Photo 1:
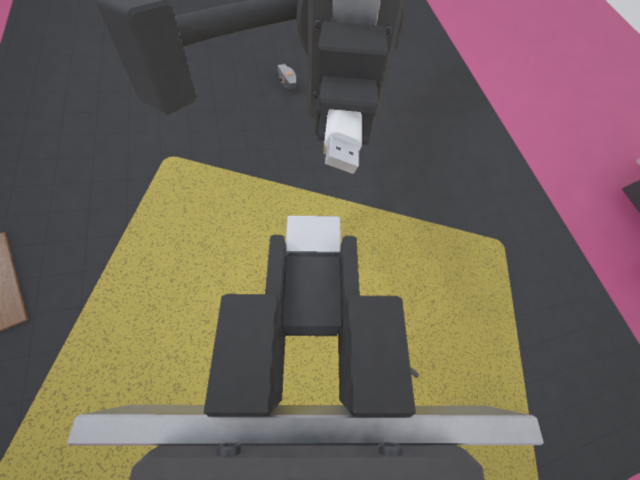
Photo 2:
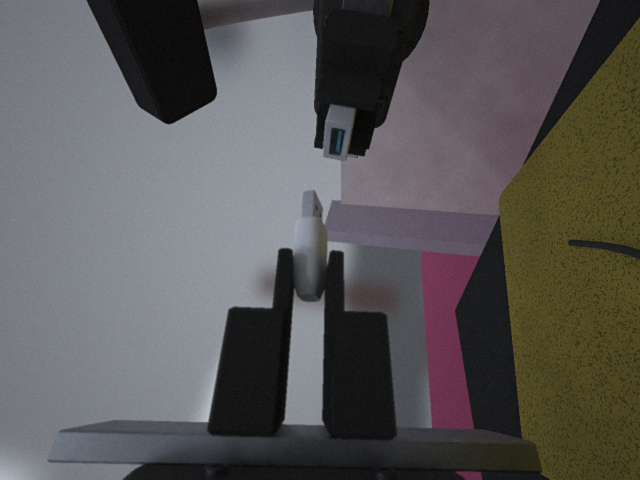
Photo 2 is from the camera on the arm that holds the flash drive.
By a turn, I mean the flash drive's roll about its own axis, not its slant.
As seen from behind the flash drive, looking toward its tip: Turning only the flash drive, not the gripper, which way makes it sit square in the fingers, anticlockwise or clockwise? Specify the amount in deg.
18 degrees clockwise
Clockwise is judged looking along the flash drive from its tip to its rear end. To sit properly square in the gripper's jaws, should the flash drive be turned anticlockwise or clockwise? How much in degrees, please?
18 degrees anticlockwise
